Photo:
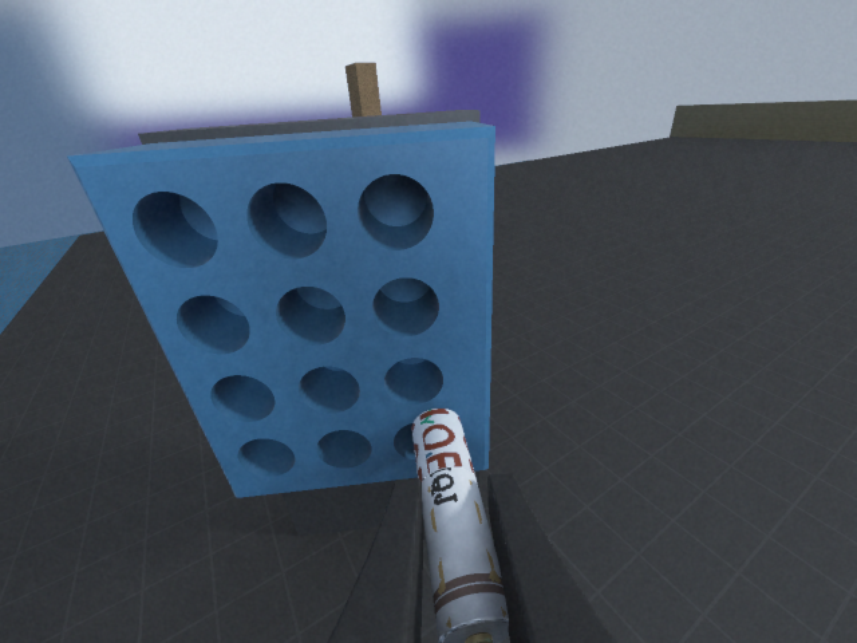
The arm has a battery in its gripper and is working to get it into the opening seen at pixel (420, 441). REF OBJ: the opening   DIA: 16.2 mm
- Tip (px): x=436, y=425
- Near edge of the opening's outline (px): x=418, y=421
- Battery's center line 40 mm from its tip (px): x=465, y=576
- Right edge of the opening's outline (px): x=446, y=438
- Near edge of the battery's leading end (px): x=434, y=407
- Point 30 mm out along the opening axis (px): x=427, y=541
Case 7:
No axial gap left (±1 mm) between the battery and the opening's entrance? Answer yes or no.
Yes
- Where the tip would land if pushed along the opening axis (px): x=435, y=423
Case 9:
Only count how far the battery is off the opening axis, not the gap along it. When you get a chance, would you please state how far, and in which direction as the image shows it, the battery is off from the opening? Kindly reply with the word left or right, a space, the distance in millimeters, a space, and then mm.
right 5.1 mm
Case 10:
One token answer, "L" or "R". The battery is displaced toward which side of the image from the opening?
R
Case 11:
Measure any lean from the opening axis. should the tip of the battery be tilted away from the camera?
yes
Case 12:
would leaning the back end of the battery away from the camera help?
no
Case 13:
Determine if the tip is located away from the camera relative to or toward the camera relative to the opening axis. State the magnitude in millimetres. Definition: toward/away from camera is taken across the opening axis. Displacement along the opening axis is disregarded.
Toward, 6.7 mm
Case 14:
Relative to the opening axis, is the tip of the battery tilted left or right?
Left
